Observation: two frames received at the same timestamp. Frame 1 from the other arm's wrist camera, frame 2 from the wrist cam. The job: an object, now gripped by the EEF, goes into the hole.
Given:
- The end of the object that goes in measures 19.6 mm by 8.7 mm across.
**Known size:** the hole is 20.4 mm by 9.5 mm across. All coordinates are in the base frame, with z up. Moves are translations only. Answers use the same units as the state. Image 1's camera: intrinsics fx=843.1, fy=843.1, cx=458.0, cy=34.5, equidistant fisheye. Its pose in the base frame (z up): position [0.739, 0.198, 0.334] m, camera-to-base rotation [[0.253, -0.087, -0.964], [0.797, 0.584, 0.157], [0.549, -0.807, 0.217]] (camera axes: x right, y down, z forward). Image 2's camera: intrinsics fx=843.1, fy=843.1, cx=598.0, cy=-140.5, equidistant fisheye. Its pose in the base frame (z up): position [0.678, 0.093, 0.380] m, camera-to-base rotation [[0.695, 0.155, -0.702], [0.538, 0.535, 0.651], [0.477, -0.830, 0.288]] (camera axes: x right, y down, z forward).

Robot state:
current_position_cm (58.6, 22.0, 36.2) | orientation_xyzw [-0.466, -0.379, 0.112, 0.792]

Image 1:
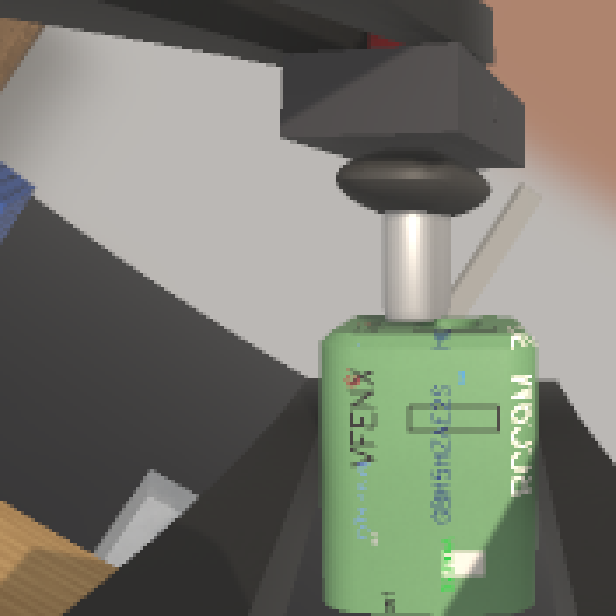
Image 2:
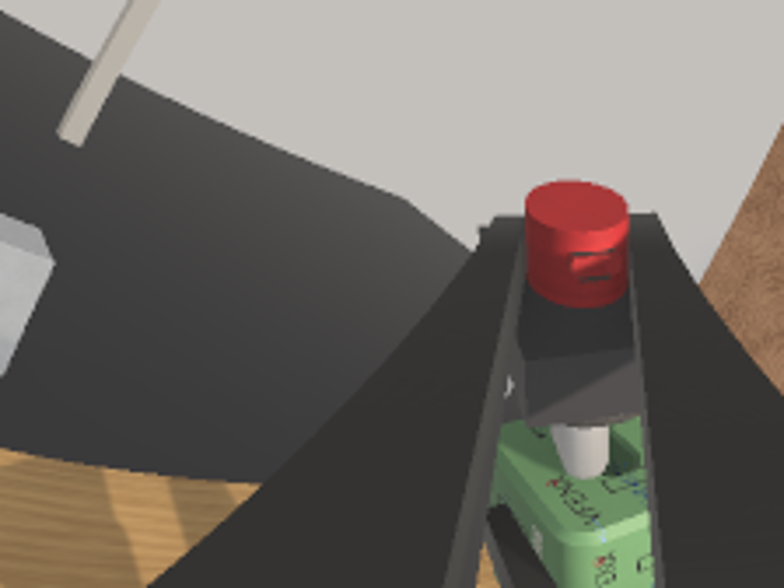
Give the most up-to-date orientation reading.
[-0.466, -0.379, 0.112, 0.792]
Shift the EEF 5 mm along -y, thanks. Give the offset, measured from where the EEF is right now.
(0.0, -0.5, 0.0)
